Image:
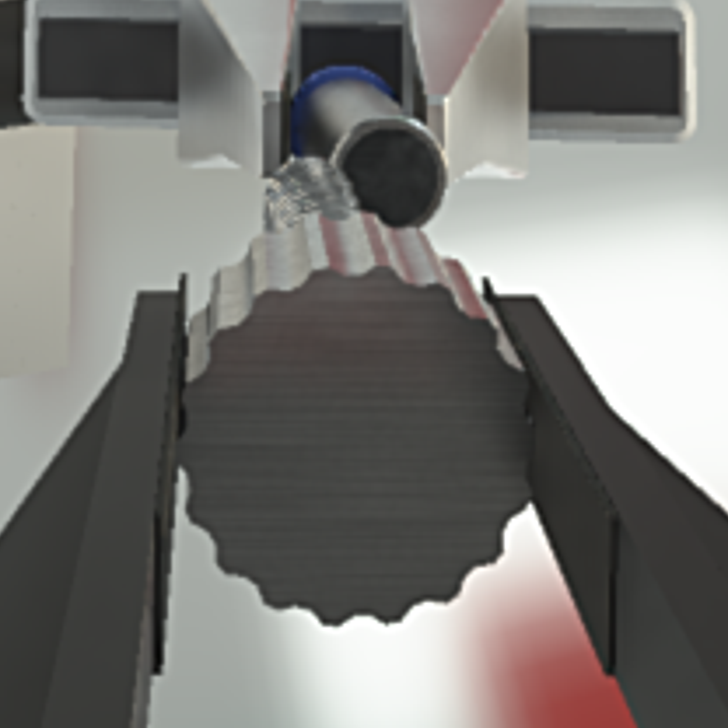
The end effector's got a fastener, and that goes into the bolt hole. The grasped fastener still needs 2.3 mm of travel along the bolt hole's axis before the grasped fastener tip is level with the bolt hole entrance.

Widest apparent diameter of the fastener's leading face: 91 px
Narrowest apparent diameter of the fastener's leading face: 89 px
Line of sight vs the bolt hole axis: 19.3 degrees
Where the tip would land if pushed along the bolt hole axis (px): (306, 197)

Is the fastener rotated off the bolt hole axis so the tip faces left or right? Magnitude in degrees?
Right, 4.7 degrees

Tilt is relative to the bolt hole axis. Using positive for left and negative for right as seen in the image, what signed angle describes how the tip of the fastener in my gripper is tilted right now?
-4.7°
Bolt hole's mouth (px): (389, 178)

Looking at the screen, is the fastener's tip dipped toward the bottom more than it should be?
No
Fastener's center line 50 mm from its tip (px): (355, 437)
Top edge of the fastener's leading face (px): (309, 157)

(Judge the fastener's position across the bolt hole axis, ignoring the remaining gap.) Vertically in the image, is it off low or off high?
Low

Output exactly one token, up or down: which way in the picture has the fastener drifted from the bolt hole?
down
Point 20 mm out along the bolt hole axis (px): (430, 225)
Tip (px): (309, 202)
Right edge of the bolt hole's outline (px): (438, 176)
